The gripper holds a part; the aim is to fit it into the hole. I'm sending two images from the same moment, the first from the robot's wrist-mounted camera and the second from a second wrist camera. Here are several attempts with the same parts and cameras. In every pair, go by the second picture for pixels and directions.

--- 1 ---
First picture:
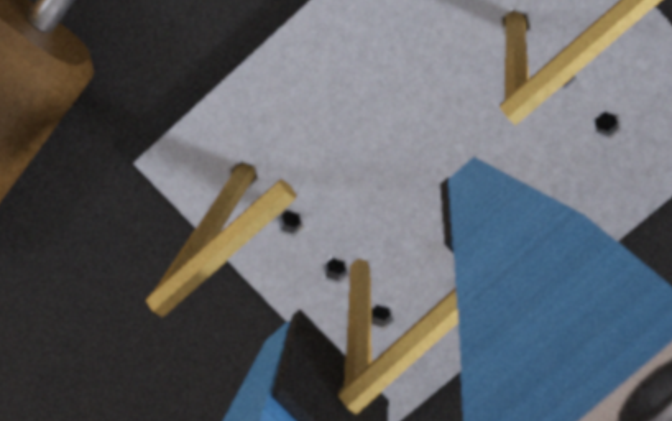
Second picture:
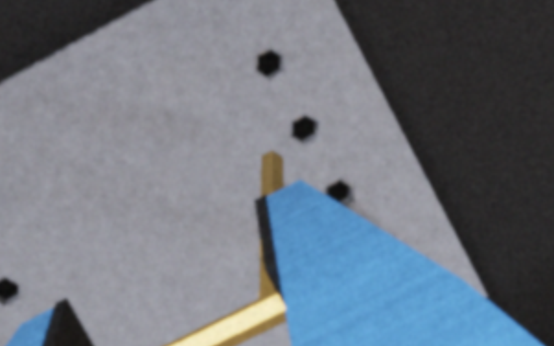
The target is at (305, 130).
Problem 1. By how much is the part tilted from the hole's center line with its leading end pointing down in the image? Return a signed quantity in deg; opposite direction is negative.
-4

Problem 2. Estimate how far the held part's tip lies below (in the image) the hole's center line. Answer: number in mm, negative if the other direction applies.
2.4
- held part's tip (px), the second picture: (271, 161)
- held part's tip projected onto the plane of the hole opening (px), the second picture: (263, 149)

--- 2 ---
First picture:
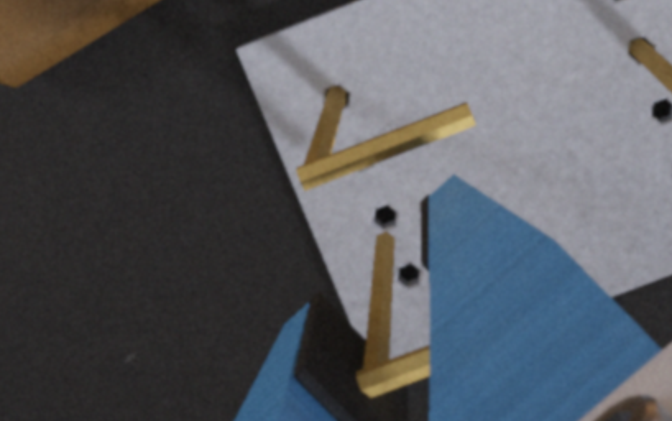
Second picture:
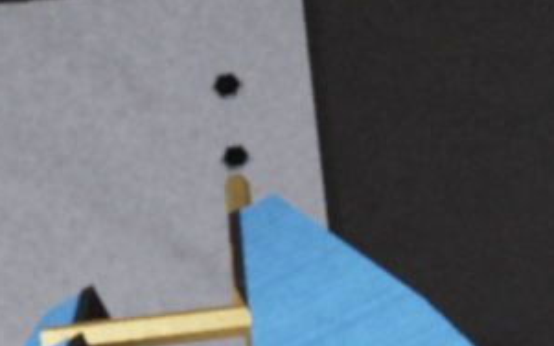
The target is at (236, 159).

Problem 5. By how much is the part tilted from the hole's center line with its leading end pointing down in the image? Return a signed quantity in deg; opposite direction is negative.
0

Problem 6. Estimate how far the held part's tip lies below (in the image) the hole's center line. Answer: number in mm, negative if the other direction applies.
0.1
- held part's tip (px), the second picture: (236, 184)
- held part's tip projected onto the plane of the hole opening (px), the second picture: (234, 160)

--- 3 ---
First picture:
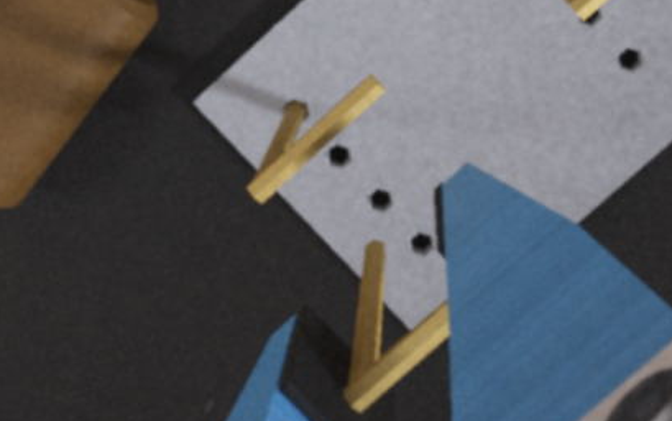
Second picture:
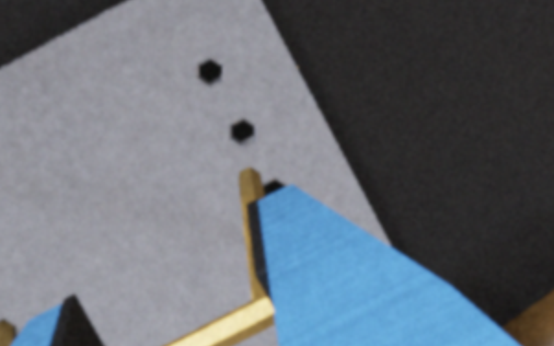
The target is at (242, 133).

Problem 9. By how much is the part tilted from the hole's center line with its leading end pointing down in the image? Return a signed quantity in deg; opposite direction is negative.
0

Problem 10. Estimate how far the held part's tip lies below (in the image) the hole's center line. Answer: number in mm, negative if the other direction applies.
0.0
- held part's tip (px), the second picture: (249, 178)
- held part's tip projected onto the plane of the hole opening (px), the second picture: (242, 133)

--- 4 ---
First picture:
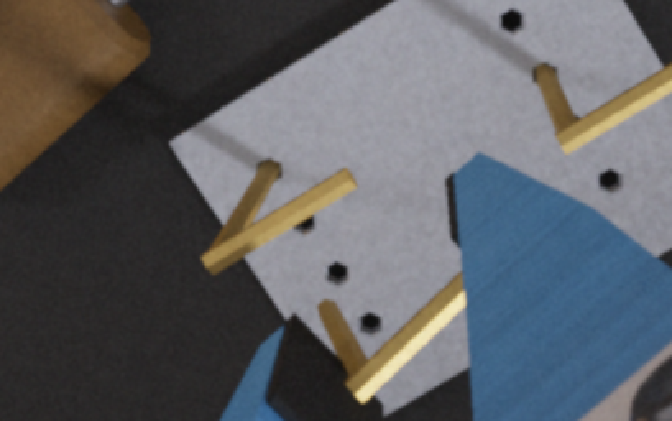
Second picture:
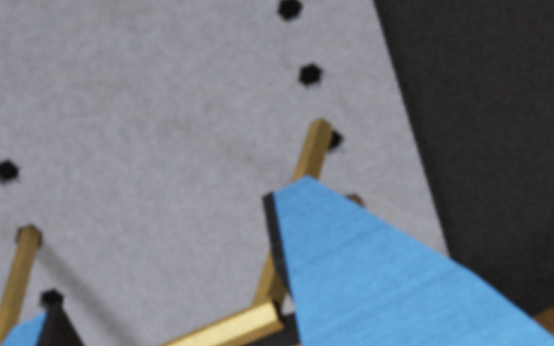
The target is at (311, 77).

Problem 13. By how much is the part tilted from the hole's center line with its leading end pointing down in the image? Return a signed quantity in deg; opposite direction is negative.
-7

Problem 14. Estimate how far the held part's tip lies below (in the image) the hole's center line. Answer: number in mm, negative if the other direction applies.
1.9
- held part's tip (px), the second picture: (321, 128)
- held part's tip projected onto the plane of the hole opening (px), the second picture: (303, 90)

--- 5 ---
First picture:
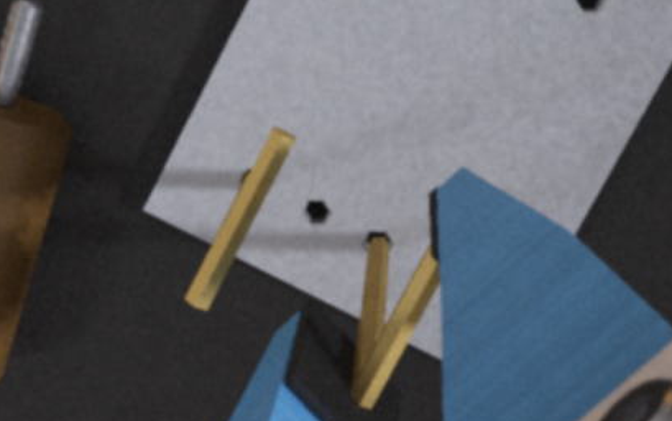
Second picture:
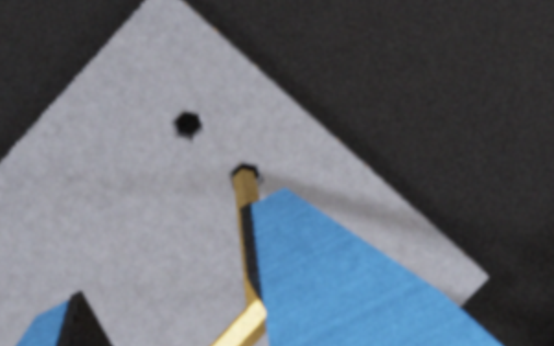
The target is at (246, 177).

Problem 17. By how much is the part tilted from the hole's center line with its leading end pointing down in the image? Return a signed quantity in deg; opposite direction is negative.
0

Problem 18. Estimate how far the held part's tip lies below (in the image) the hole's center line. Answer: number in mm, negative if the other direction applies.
0.0
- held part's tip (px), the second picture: (244, 180)
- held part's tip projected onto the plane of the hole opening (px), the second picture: (244, 177)
